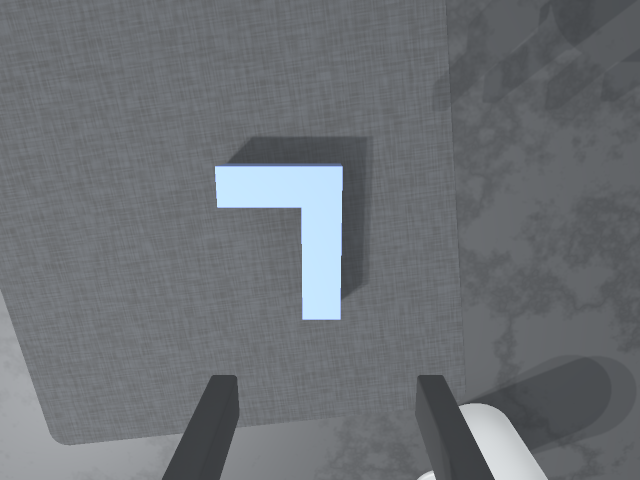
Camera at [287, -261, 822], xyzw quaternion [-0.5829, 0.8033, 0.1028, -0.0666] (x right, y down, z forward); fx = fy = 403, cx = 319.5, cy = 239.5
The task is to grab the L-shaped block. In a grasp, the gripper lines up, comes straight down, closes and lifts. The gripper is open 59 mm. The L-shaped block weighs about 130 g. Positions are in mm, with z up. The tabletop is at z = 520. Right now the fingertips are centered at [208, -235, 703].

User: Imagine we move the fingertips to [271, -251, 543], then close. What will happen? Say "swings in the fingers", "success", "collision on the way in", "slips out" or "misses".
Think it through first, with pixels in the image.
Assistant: Open fingertips: [276, 167] and [362, 166]
Their height above the table: 23 mm
Way in: a finger hits the L-shaped block at [272, 178].
Answer: collision on the way in
